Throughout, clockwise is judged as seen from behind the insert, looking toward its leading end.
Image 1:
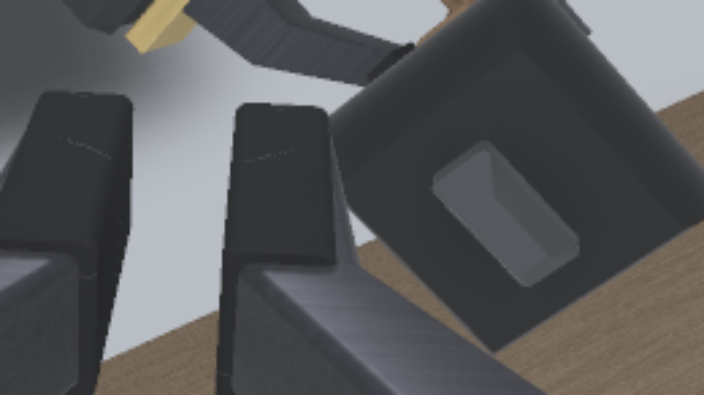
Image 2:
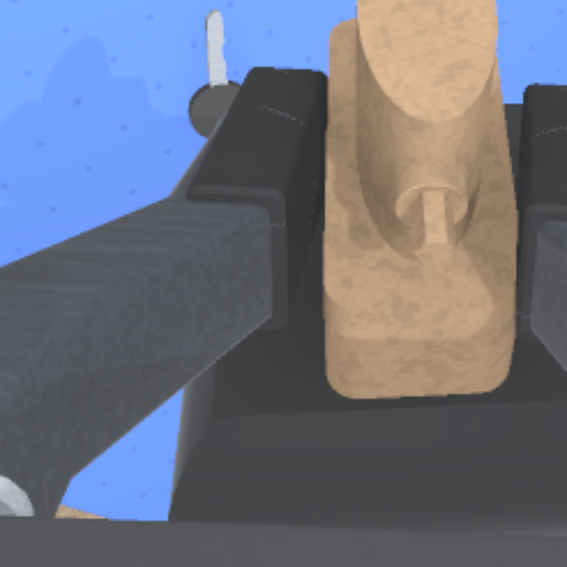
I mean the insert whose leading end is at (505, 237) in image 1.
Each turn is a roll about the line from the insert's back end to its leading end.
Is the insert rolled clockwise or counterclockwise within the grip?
Counterclockwise
